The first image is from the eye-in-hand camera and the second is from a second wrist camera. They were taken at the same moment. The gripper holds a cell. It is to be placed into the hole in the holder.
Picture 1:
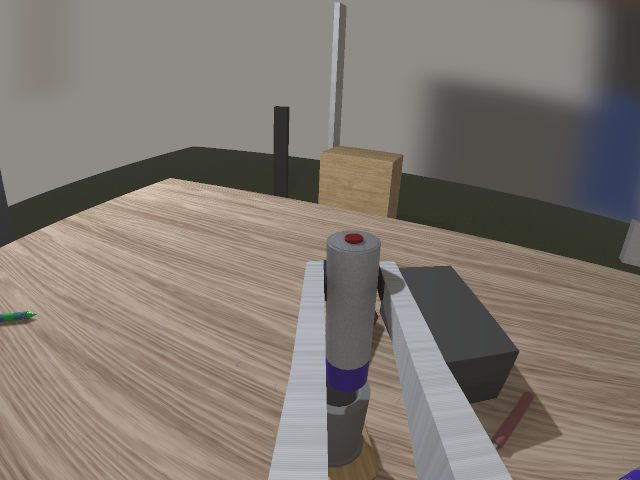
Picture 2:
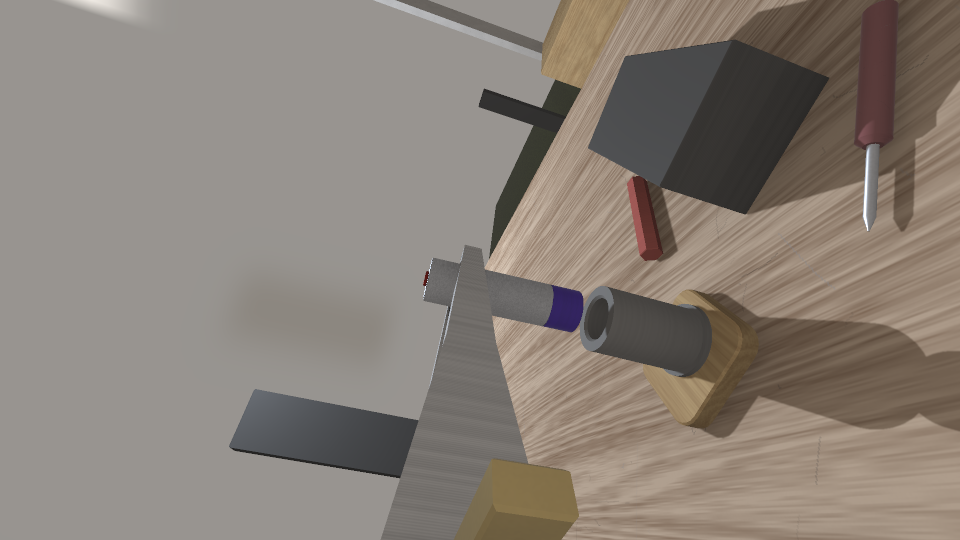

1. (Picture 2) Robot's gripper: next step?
Move the cell 3.8 mm away from the camera. Then push it straight in.
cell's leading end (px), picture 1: [346, 376]
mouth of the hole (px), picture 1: [338, 389]
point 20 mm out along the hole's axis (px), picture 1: [341, 359]
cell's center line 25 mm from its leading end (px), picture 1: [349, 333]
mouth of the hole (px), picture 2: [595, 317]
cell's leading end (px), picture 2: [574, 311]
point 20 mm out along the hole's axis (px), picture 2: [554, 307]
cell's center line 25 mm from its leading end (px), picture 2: [520, 299]
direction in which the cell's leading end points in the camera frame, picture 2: [0.97, 0.22, 0.14]
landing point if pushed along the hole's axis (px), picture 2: [599, 318]
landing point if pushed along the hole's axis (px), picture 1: [344, 394]
